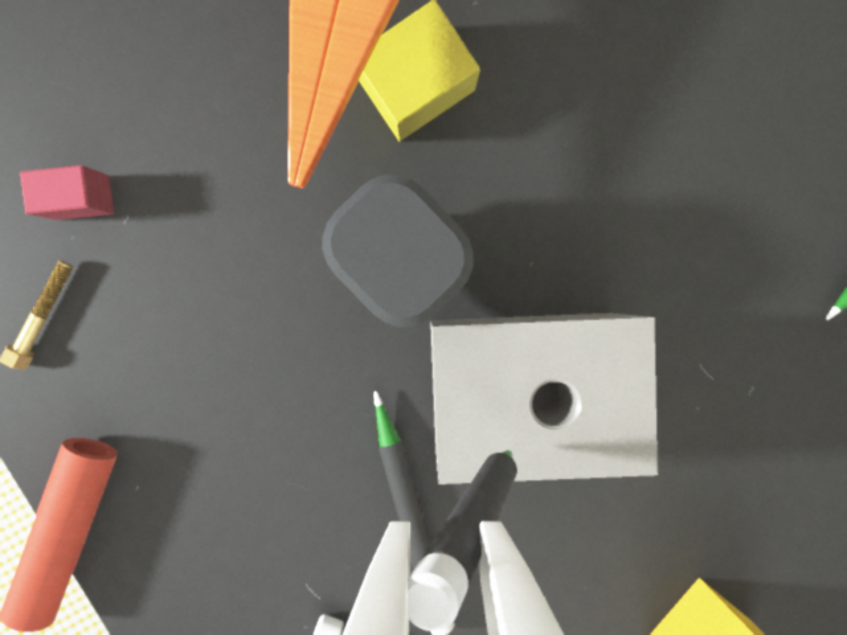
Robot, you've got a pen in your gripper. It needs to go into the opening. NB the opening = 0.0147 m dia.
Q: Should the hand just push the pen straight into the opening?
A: Not yet. Swing the pen's back end 15.5° right, pivoting on its leading end. Shift the pen 15.5 mm right and 13.1 mm toward the top of the picture. Then slide it straight in.

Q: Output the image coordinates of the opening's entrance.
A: (555, 404)

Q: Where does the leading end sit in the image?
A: (510, 450)

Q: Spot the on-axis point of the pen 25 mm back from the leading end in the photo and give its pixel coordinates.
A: (497, 473)

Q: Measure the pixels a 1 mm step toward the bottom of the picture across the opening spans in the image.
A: 3.1

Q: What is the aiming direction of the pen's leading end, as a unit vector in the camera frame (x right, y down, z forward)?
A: [0.27, -0.07, 0.96]

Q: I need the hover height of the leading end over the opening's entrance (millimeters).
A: 7.7

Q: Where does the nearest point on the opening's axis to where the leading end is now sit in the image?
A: (560, 408)

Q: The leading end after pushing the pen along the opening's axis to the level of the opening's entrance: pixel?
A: (507, 444)

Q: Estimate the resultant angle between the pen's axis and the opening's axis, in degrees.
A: 15.5
